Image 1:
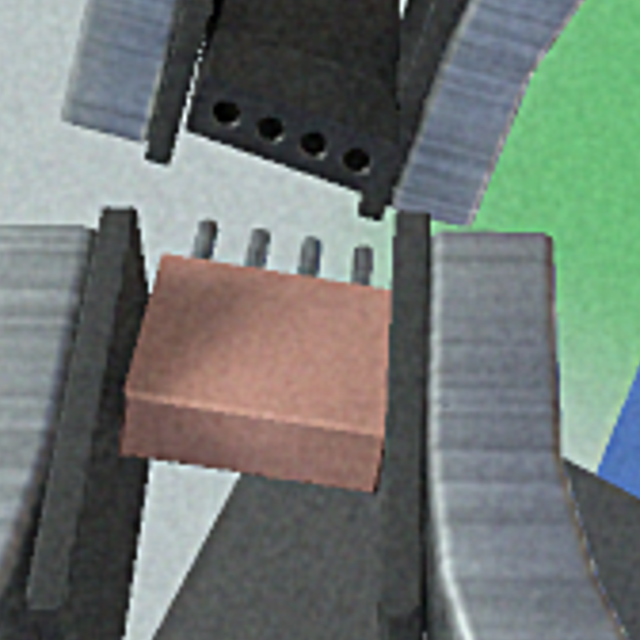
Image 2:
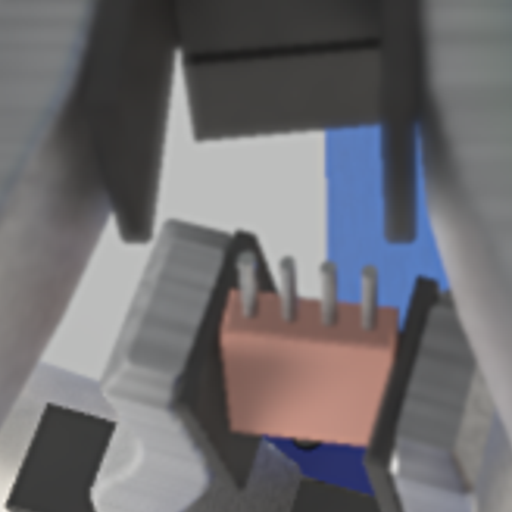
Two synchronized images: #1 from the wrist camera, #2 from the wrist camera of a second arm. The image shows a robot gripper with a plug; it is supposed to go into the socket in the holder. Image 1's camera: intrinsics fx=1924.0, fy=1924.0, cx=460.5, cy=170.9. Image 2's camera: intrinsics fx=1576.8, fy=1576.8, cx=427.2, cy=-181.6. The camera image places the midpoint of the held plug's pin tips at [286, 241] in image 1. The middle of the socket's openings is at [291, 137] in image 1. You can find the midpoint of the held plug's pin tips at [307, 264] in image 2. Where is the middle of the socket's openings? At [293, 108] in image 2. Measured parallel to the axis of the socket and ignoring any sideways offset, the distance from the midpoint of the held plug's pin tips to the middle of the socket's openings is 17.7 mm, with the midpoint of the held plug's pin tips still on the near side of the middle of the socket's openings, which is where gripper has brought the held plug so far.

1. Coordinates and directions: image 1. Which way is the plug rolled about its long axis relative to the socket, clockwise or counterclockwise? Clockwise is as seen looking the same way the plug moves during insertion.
Counterclockwise

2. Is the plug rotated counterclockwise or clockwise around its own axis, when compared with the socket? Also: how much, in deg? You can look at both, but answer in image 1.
Counterclockwise, 12.5°

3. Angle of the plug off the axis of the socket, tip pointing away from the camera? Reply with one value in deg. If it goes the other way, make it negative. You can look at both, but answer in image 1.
1.0

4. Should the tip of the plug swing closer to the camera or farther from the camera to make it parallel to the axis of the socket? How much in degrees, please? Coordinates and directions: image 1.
Closer, 1.0°

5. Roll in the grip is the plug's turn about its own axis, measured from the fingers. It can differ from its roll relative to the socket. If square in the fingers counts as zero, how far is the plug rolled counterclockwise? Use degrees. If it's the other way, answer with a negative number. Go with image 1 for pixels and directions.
-9.7

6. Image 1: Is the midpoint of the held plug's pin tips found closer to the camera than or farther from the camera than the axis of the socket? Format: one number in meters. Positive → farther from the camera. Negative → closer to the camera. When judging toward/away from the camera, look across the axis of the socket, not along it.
-0.002

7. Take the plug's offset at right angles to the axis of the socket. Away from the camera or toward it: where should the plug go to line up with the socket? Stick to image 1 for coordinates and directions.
Away from it

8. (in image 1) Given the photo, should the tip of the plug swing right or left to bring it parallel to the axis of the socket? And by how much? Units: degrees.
Left, 1.6°

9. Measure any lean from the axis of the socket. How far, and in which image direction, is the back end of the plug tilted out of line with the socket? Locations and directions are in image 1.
1.6° to the left
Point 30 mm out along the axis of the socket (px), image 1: [265, 365]
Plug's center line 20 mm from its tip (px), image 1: [257, 413]
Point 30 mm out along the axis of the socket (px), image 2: [316, 332]
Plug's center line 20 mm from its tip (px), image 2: [314, 400]
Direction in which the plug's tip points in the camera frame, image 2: [0.01, -0.80, -0.61]
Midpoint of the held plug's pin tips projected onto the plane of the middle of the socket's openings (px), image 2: [293, 124]
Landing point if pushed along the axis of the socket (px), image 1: [299, 119]

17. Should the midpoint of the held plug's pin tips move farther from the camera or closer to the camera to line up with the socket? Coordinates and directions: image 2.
Farther

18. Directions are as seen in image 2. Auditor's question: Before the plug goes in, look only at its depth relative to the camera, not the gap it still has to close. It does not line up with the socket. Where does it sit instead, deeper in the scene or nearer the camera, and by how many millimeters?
Nearer the camera, 2 mm
